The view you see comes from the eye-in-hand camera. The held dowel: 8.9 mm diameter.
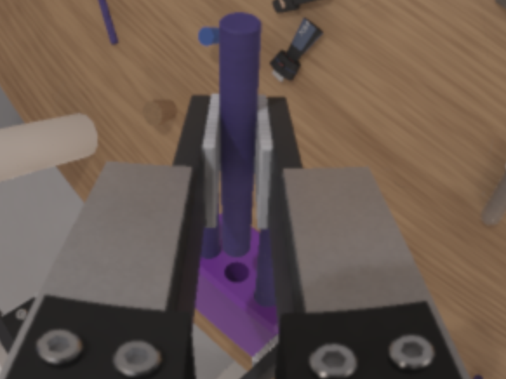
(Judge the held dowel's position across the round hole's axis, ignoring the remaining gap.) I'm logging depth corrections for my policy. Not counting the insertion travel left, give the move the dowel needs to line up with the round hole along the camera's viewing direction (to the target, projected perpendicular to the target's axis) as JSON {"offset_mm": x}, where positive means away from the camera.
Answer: {"offset_mm": 7.3}
